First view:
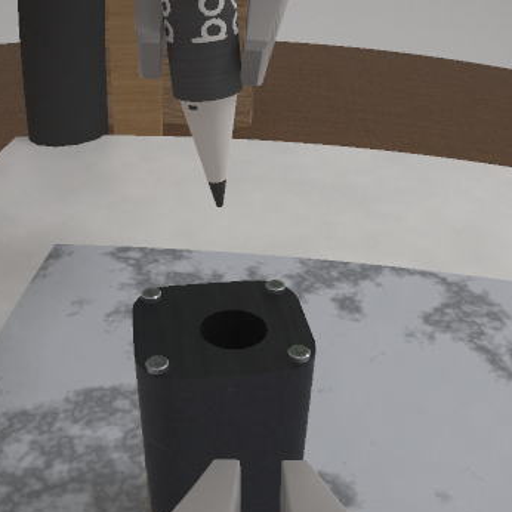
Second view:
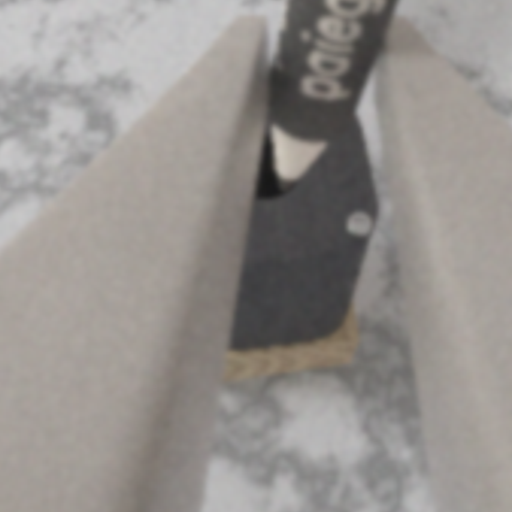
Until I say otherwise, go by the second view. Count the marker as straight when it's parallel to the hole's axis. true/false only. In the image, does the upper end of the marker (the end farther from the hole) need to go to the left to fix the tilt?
true
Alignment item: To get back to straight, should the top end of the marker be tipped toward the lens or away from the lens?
The top end should be tipped 2° toward the lens.
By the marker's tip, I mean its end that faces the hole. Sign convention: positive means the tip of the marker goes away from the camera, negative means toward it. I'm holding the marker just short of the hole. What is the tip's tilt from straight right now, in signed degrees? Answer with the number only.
-2
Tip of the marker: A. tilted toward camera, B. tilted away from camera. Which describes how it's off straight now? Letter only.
A
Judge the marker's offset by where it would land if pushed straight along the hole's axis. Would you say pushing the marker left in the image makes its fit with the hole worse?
No
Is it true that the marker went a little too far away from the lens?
No
